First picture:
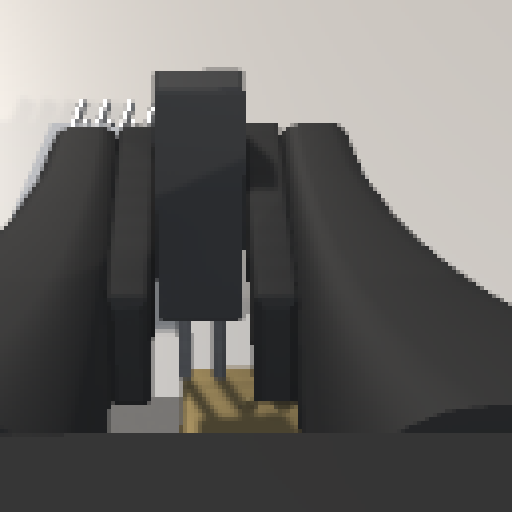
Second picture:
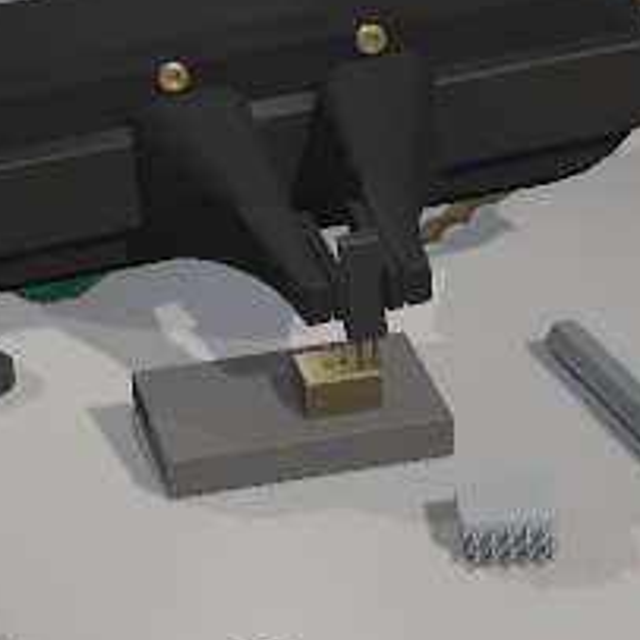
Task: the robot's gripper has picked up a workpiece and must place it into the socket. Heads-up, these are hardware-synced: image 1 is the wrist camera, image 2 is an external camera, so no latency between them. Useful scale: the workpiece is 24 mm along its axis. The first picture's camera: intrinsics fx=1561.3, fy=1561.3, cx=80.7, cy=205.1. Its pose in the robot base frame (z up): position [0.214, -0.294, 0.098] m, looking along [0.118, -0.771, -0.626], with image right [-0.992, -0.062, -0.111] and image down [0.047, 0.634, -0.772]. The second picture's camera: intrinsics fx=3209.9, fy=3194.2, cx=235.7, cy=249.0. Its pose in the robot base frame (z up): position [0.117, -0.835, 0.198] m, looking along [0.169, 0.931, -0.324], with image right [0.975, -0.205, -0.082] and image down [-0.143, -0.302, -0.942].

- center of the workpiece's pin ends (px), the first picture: [202, 375]
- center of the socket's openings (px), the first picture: [265, 404]
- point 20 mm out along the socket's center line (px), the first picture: [253, 161]
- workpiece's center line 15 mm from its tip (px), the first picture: [200, 197]
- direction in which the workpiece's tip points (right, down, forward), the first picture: [0.05, 0.88, 0.48]
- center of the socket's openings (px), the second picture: [335, 363]
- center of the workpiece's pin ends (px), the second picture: [369, 367]
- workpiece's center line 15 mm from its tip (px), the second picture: [362, 285]
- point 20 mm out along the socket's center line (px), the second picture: [331, 251]
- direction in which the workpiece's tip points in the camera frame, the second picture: [0.09, 0.86, 0.50]
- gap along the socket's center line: 0.2 mm
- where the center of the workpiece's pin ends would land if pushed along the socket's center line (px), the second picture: [369, 368]
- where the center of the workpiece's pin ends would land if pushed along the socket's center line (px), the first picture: [202, 378]

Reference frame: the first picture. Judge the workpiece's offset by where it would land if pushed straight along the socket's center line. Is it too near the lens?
No

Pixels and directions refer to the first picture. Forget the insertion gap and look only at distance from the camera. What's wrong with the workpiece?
Too far from the camera.

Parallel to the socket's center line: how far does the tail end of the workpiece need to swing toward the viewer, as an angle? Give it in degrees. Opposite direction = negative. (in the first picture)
2

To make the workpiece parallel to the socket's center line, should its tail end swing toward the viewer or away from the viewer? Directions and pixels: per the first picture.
toward

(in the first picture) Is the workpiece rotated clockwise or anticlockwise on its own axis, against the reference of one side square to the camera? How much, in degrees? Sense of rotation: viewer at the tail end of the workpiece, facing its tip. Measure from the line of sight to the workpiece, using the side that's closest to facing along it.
Unclear from this view: somewhere between 13° clockwise and 17° anticlockwise. A closer look or another angle would help.

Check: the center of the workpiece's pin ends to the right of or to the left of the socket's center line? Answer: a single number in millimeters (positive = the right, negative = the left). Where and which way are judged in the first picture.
-4.5

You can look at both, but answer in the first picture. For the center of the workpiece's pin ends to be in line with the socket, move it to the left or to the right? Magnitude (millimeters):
4.5 mm right

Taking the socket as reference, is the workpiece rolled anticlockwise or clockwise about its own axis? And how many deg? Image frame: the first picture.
Unclear from this view: somewhere between 26° clockwise and 5° anticlockwise. I'd look again from closer, or from another side.
